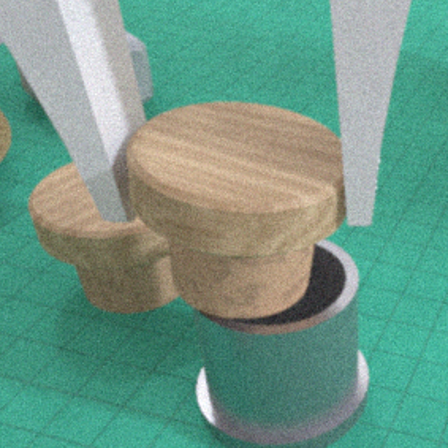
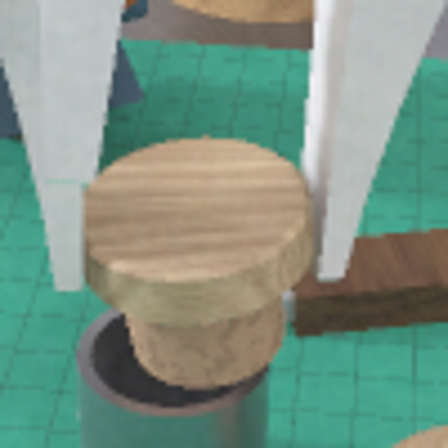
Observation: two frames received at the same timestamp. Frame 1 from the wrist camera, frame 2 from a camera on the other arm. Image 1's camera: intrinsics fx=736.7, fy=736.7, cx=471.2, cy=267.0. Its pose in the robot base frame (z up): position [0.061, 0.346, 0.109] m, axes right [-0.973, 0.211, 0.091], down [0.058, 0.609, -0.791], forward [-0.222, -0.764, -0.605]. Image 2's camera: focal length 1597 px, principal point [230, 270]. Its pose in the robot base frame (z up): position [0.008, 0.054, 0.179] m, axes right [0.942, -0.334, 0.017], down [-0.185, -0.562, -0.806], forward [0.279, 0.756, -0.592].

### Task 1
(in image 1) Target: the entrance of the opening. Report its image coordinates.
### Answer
[275, 278]

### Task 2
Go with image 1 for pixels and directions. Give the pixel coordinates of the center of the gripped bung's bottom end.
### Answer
[242, 275]

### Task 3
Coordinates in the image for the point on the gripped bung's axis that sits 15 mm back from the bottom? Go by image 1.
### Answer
[243, 205]

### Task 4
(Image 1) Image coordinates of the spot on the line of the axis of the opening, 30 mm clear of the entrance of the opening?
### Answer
[262, 131]

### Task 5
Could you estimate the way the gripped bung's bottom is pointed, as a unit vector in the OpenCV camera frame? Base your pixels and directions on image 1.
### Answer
[-0.20, 0.79, 0.58]

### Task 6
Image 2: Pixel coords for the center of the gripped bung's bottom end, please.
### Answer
[208, 336]

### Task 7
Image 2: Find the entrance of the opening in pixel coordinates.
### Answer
[173, 352]

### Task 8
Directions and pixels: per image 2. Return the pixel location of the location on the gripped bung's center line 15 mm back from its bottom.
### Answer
[198, 260]

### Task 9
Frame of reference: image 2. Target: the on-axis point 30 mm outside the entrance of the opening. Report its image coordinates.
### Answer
[173, 190]

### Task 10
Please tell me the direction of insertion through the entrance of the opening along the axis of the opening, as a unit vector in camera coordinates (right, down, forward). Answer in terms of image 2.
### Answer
[-0.02, 0.81, 0.59]

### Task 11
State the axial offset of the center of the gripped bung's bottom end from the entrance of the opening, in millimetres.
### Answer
1.5

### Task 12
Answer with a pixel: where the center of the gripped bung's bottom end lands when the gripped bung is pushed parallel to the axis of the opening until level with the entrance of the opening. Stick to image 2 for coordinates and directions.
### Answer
[208, 343]

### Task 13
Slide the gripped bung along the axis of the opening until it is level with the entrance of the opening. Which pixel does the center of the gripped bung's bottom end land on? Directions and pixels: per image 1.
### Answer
[242, 281]

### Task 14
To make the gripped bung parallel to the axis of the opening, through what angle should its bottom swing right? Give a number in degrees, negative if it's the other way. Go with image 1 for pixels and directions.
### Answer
6

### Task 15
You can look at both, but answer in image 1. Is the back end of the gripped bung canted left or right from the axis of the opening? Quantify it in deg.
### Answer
6° right

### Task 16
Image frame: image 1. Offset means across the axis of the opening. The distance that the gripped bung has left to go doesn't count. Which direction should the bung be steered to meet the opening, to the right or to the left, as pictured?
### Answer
It should be steered to the right.

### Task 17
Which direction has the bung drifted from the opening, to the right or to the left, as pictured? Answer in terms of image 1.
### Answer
It has drifted to the left.
